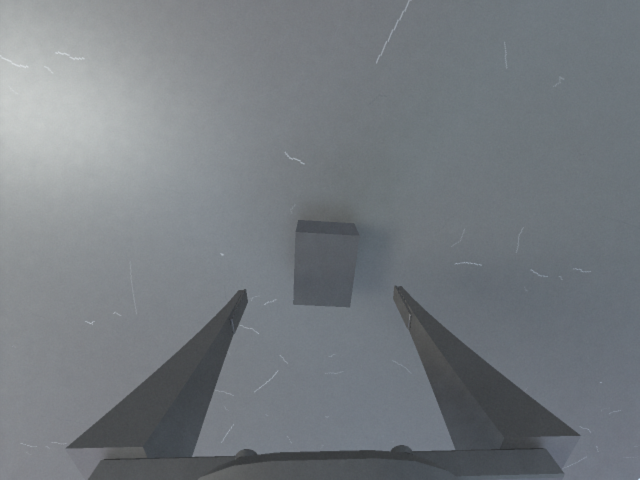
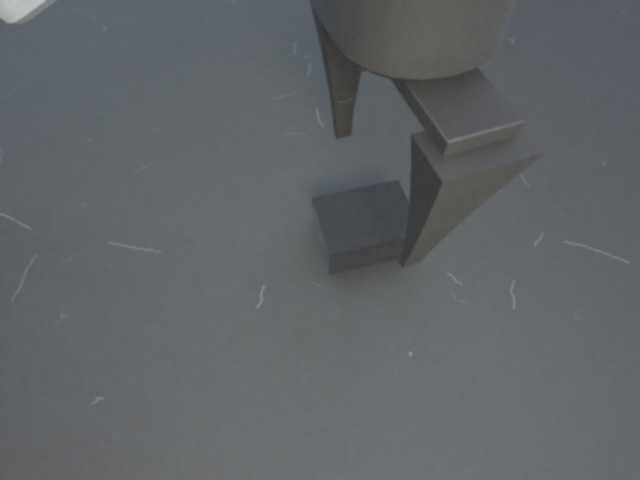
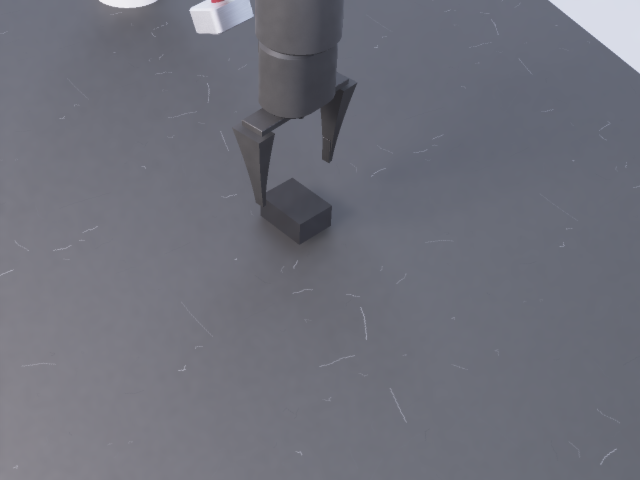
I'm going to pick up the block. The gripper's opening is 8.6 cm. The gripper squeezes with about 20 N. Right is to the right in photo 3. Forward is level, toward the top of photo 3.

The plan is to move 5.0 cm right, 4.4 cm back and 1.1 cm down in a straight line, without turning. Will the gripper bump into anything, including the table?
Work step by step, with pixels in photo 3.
Path of the gripper's tip: (294, 182) to (349, 223)
Height above the table: 5.0 cm to 3.9 cm
Nothing is in the way.
Answer: No
